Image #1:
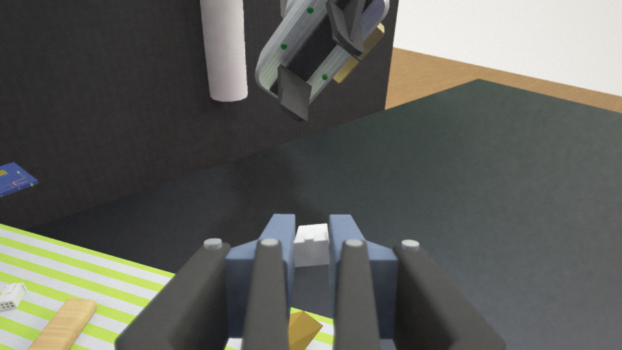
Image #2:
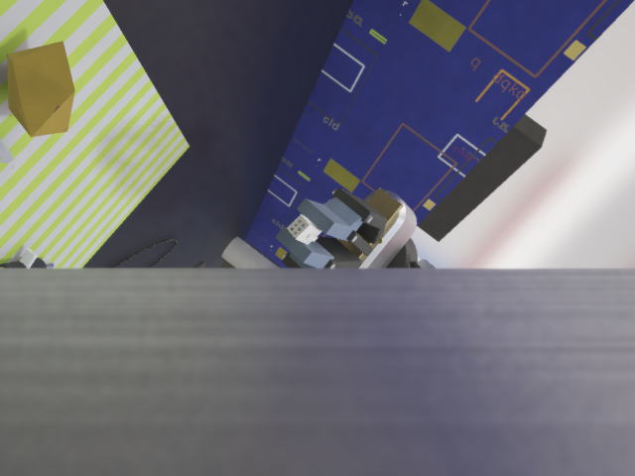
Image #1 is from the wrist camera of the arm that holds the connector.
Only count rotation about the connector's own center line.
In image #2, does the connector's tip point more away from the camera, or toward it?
Toward
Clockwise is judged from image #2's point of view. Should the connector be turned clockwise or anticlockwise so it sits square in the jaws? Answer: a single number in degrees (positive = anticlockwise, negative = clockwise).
+7
